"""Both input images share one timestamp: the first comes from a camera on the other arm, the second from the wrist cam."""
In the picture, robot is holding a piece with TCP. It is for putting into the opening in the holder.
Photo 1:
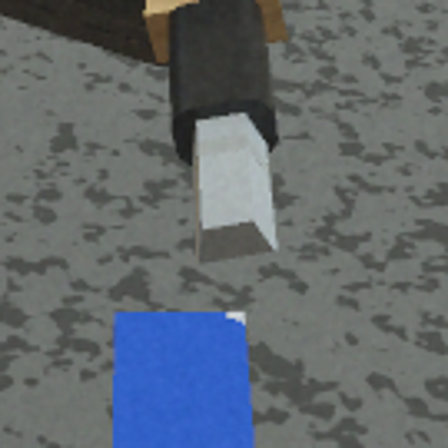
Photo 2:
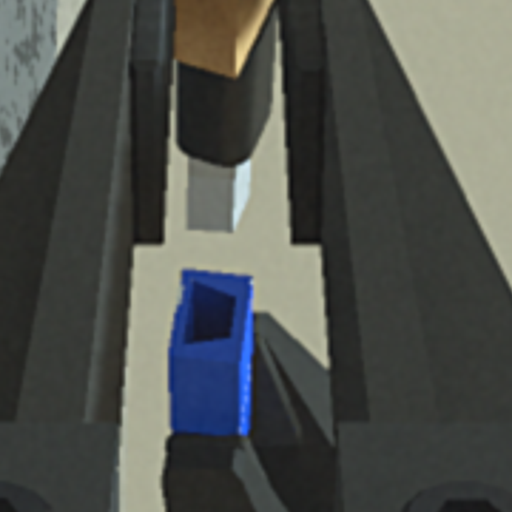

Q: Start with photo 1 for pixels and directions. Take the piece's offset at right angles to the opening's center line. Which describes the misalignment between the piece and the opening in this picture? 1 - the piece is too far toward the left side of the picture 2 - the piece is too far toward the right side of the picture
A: 2
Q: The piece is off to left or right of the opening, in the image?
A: Right
